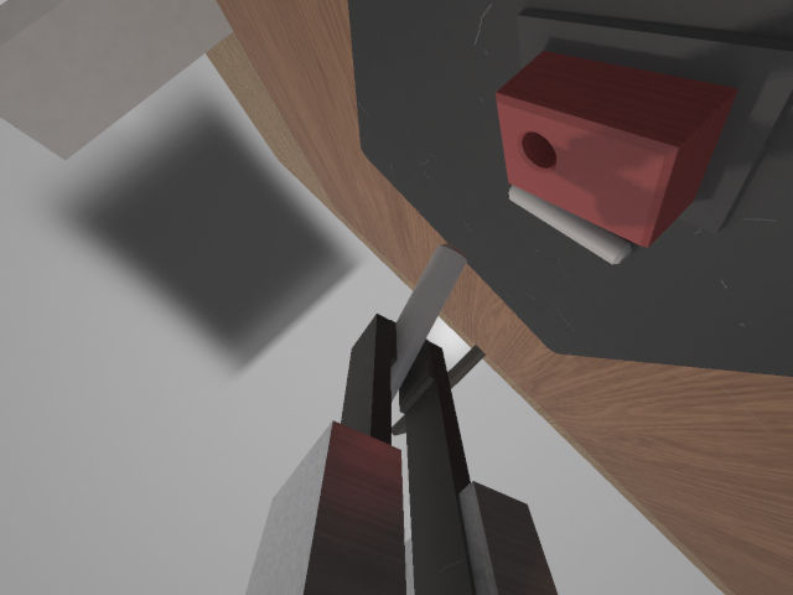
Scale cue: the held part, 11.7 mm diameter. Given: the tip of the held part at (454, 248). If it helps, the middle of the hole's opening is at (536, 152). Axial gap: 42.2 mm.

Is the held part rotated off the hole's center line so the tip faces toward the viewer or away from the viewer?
toward
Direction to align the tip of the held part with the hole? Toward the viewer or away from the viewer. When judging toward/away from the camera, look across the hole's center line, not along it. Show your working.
Tip at (454, 248), hole at (536, 152)
Gap along the axis ≈ 42.2 mm
Pushed straight in, it lands at (538, 171)
Its miss has a component of 11.2 px away from the viewer
Scale that way ≈ 1.76 px/mm
Offset = 11.2 / 1.76 = 6.4 mm
Final answer: toward
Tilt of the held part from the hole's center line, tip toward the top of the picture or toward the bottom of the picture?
up
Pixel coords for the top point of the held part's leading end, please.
(445, 243)
